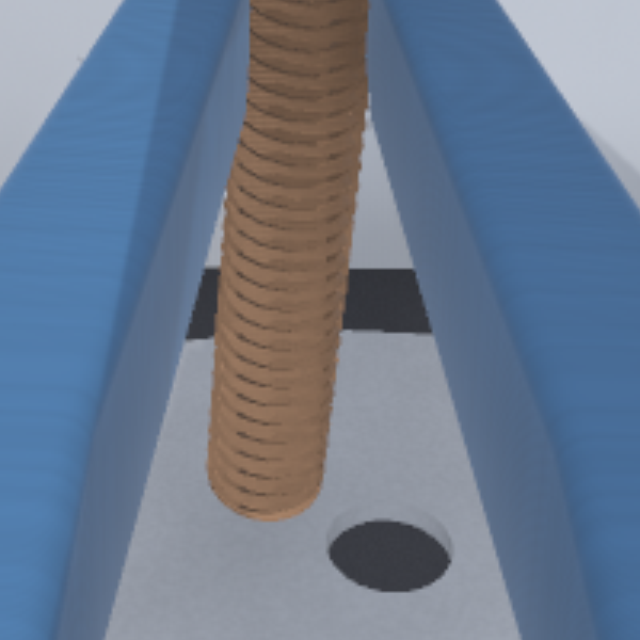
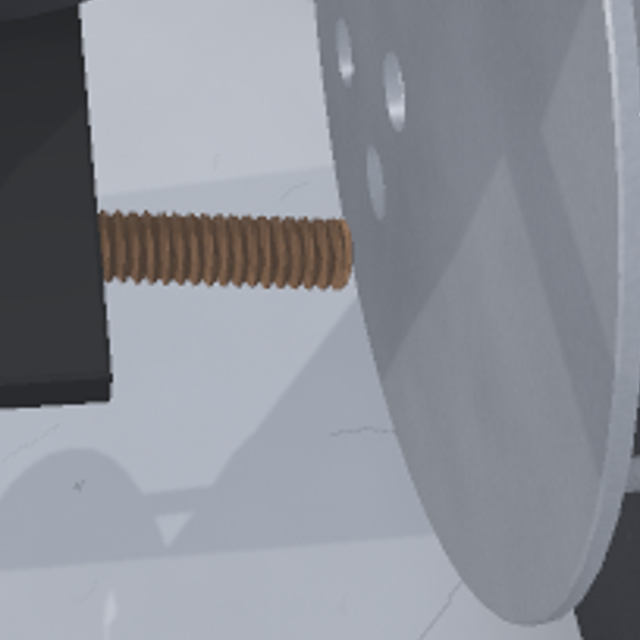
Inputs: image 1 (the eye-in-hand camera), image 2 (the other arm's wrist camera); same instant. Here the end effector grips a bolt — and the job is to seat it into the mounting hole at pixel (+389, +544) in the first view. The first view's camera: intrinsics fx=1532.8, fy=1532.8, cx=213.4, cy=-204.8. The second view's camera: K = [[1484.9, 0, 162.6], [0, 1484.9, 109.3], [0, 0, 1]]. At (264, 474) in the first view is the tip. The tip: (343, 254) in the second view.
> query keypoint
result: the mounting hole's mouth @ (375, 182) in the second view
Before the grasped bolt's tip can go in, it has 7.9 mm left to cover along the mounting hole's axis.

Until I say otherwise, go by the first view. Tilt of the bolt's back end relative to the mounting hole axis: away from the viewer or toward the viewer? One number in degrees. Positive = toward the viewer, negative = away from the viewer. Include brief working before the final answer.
Tip at (264, 474)
50 mm back along its center line: (303, 57)
If it were straight, that would be at (261, 7)
The difference has a component of 39.5 px toward the viewer
At about 4.6 px/mm, that's 39.5 / 4.6 = 8.6 mm
Its back end leans asin(8.6 / 50) = 10° that way, so its tip points away from the viewer
=> 10

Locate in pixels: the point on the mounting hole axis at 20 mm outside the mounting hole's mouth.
(392, 371)

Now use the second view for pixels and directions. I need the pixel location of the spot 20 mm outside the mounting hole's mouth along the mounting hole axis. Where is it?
(256, 196)

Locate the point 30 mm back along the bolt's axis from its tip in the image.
(159, 248)

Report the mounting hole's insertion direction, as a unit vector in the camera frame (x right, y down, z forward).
[0.99, -0.11, 0.06]

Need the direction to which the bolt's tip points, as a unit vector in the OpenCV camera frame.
[0.99, 0.05, 0.16]

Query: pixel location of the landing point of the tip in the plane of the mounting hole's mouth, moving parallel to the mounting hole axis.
(391, 248)

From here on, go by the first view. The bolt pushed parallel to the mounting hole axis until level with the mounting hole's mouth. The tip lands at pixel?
(265, 541)
